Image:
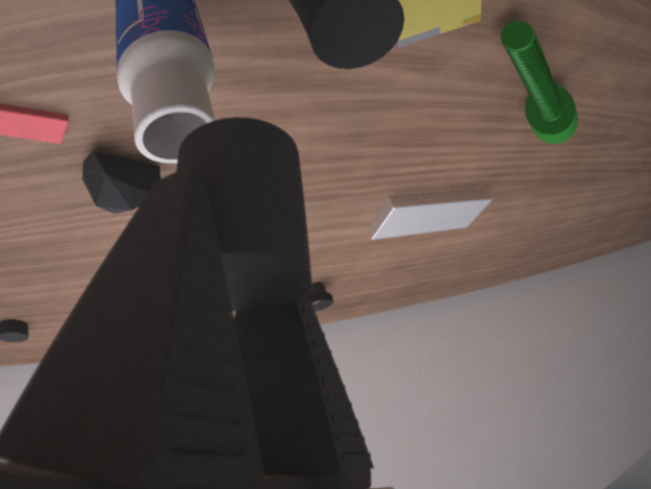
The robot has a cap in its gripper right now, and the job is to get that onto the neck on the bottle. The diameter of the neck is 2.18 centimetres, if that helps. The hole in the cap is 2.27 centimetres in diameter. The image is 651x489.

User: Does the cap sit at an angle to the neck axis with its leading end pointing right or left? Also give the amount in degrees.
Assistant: 11 deg right
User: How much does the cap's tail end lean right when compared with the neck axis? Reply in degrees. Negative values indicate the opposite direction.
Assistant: -11
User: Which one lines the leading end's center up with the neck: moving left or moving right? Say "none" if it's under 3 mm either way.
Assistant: Left
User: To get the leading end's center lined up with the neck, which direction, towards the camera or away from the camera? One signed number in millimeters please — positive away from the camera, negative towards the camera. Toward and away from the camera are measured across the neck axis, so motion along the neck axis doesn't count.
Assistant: 8.1
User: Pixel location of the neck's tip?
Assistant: [176, 137]
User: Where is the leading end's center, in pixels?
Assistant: [238, 159]
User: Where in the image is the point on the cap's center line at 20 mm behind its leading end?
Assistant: [239, 238]
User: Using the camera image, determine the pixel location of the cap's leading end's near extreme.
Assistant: [232, 116]
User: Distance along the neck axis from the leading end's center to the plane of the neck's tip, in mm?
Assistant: 18.2 mm
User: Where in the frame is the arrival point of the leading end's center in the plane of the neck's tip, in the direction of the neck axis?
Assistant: [223, 104]
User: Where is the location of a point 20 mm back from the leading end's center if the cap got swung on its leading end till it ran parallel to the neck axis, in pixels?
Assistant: [258, 237]
